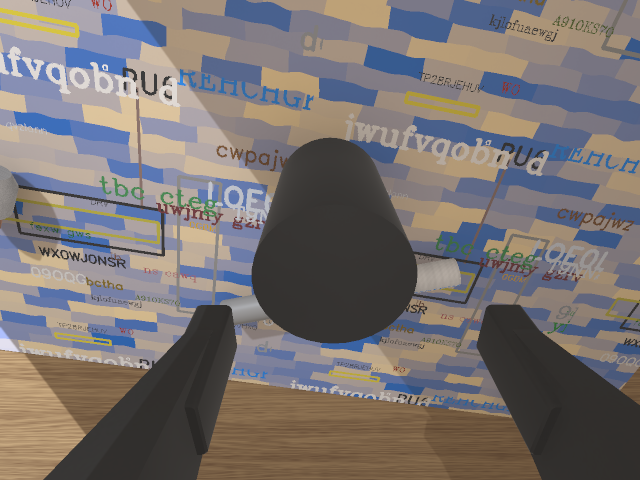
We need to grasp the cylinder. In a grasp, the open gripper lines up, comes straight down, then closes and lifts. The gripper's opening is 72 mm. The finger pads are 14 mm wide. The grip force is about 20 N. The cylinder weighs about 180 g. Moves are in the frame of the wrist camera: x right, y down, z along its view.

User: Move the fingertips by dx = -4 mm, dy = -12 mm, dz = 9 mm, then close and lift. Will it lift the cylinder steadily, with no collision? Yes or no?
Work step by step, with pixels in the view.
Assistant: Open fingertips: [229, 283] and [456, 282]
Their height above the table: 90 mm
Way in: clear.
Between the pads: nothing. They close 3 mm short of it.
Answer: No
